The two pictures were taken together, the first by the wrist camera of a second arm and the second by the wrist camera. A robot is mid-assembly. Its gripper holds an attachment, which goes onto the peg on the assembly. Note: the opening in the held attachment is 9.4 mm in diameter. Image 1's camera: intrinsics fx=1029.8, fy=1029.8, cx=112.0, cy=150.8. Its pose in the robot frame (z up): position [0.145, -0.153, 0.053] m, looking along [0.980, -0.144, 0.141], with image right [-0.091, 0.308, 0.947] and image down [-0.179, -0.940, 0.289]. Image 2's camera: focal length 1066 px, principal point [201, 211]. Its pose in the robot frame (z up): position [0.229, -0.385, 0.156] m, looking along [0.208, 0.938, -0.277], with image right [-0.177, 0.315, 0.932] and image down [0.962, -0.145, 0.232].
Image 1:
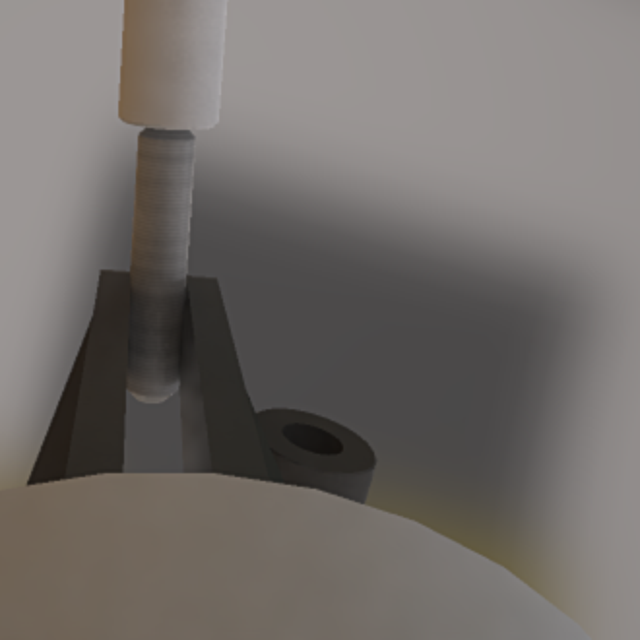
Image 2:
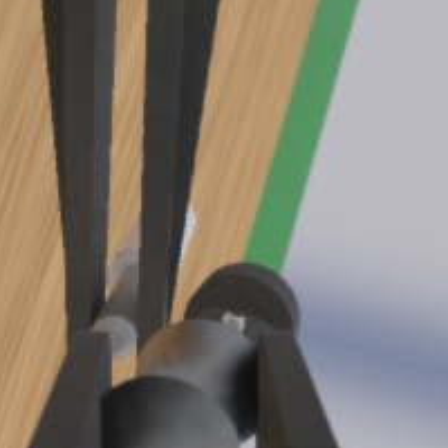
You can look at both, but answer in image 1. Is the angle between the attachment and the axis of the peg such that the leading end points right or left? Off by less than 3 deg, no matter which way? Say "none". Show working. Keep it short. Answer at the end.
Leading end at [312, 438]
10 mm back along its center line: [296, 498]
If it were straight, that would be at [306, 500]
The difference has a component of 10.8 px left
At about 6.74 px/mm, that's 10.8 / 6.74 = 1.6 mm
Its tail end leans asin(1.6 / 10) = 9° that way, so its leading end points right
Answer: Right
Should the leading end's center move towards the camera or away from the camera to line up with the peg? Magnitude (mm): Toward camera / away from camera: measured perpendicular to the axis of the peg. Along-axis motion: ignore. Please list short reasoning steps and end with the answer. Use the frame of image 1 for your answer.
Image 1: leading end at [312, 438], peg at [150, 397]
Image 2: leading end at [246, 314], peg at [111, 341]
Let g be the gap along the axis, d the offset away from image 1's camera, and s the offset to the right in image 1
s ≈ 25.1 mm
In image 1 it looks 4.2 mm out along the axis: 0.92 g - 0.4 d + 0.03 s = 4.2
In image 2 it looks -14.3 mm out along the axis: 0.35 g + 0.83 d - 0.44 s = -14.3
Solving: g = 1.7 mm, d = -4.7 mm
Answer: Away, 4.7 mm
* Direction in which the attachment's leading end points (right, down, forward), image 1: [0.21, -0.96, -0.20]
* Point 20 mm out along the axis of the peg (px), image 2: [93, 380]
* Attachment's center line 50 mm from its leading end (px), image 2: [178, 425]
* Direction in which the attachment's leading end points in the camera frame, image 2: [0.22, -0.21, 0.95]
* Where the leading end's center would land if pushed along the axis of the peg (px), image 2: [246, 311]
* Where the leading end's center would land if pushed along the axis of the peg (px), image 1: [313, 428]
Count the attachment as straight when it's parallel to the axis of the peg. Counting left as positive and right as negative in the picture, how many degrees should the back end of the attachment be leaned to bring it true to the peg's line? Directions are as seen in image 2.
-9°
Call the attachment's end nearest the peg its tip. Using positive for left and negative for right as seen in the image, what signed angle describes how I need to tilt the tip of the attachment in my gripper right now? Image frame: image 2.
9°
